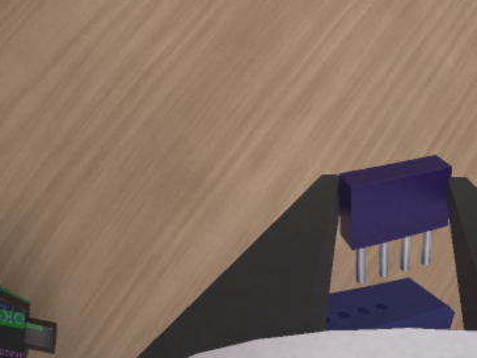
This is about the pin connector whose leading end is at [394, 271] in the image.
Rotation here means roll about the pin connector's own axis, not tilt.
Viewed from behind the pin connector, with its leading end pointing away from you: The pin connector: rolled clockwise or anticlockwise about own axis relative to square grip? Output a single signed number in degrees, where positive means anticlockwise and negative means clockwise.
+27

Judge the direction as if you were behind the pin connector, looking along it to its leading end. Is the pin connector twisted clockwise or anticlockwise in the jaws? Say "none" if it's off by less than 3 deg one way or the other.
Anticlockwise
